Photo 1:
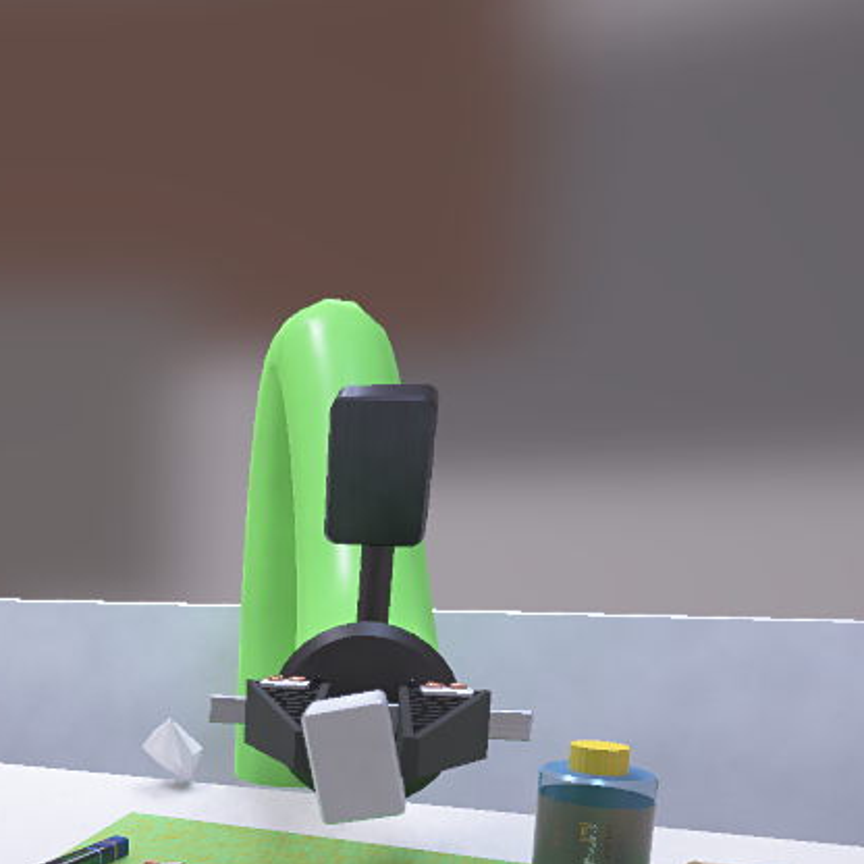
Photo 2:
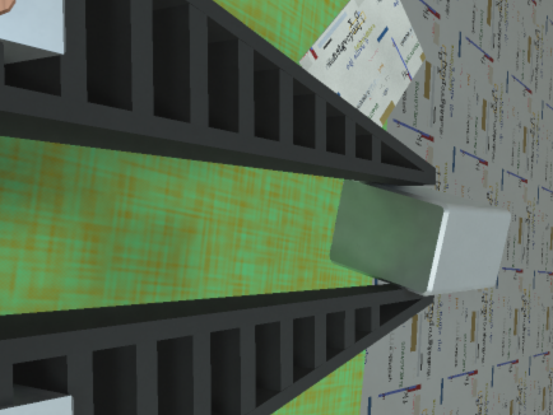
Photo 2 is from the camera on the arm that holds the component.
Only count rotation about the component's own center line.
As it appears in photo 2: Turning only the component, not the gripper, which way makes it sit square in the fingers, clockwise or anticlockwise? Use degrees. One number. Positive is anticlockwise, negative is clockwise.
14

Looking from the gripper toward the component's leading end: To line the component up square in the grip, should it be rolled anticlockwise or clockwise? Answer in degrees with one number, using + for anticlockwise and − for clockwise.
14

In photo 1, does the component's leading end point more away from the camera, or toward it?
Toward
